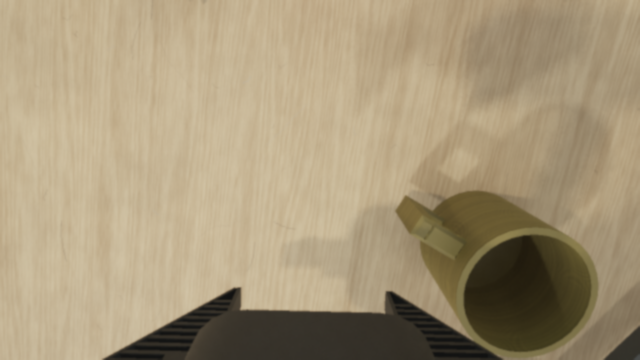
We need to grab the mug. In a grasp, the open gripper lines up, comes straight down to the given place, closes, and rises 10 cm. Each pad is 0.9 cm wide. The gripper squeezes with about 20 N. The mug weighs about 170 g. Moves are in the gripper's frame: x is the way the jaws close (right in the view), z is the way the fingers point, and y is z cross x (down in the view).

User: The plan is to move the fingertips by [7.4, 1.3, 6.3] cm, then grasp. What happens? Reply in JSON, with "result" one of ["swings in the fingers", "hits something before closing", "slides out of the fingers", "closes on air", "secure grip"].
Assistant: {"result": "secure grip"}
